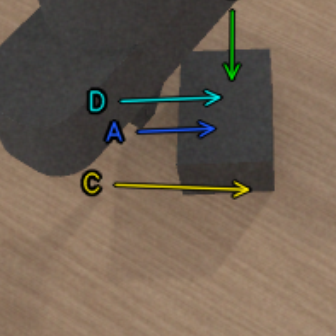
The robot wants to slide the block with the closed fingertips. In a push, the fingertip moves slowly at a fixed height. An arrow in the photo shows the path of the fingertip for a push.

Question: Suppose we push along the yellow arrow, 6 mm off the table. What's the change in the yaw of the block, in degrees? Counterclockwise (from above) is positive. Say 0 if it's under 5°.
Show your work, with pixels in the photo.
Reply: The push goes from (115, 184) to (248, 189).
In the photo, it goes mostly right.
The center of mass is at (227, 120). Projected to the push's height, it's at (228, 129).
The push's line passes below the center of mass.
Pushing right, below the center of mass, turns it counterclockwise.
Answer: 50
